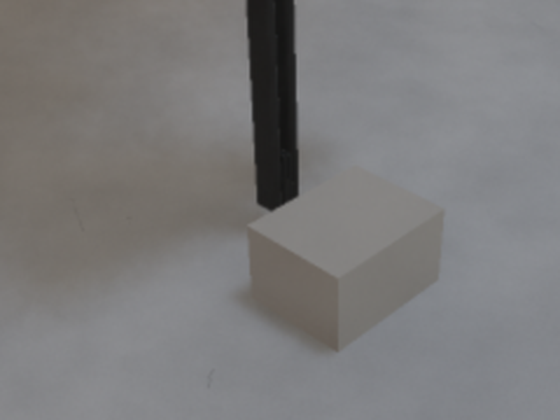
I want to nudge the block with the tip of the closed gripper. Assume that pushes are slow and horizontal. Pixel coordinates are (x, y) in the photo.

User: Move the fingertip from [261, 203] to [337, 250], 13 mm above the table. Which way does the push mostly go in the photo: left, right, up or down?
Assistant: right

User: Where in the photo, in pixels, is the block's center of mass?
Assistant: [346, 253]

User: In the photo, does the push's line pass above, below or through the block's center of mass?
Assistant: Through it

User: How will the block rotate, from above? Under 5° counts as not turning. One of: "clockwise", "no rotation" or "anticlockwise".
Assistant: no rotation
